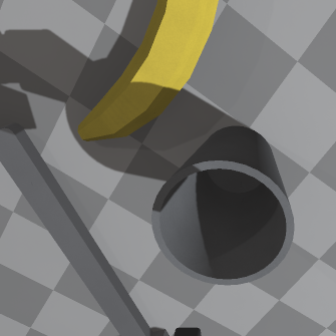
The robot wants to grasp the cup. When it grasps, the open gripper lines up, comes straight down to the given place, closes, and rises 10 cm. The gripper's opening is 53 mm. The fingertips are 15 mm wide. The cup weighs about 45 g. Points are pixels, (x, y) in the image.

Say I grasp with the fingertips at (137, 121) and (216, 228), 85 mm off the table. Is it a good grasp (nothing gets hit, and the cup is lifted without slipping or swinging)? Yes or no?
No
